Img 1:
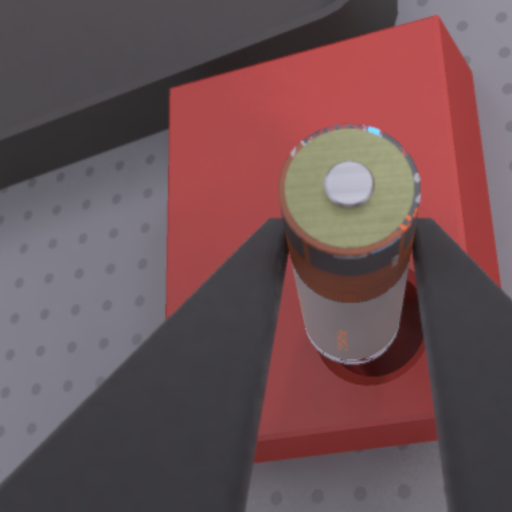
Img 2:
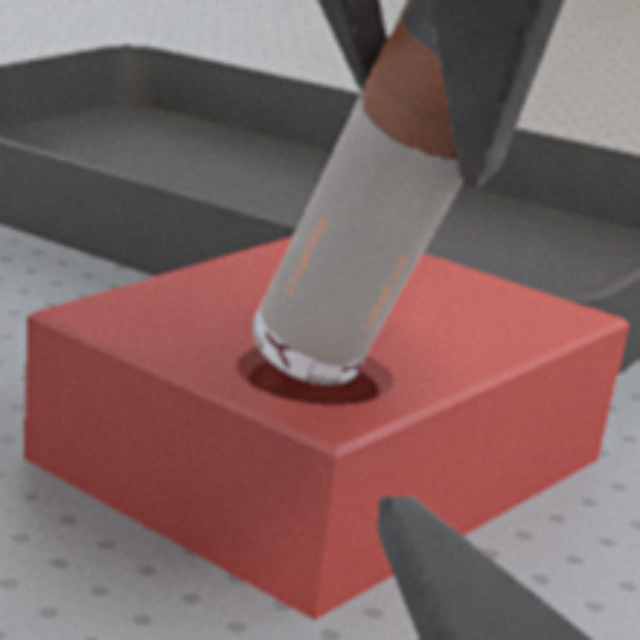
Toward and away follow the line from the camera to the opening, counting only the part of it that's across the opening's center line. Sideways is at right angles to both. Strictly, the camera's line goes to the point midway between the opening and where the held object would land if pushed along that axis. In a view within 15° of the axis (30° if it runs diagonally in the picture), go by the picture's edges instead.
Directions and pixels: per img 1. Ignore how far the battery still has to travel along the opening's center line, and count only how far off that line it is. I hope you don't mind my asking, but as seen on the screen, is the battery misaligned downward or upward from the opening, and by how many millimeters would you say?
Downward, 1 mm
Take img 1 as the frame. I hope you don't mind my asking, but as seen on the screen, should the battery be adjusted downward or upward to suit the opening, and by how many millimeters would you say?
Upward, 1 mm
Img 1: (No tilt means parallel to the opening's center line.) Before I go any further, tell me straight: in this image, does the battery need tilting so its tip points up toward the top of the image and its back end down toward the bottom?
Yes
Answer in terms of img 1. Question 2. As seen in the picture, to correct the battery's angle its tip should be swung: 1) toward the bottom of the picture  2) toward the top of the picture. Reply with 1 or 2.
2
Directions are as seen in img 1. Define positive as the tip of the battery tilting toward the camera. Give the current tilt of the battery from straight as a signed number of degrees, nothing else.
-18
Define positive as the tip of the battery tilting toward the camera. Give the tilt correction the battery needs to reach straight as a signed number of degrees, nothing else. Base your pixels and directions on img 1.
18
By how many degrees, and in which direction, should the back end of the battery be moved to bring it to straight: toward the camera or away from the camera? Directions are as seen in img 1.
18°, away from the camera
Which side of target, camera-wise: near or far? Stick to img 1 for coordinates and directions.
Far.
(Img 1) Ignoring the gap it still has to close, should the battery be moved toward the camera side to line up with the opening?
Yes
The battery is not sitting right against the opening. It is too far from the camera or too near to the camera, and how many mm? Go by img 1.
Too far from the camera, by 2 mm.
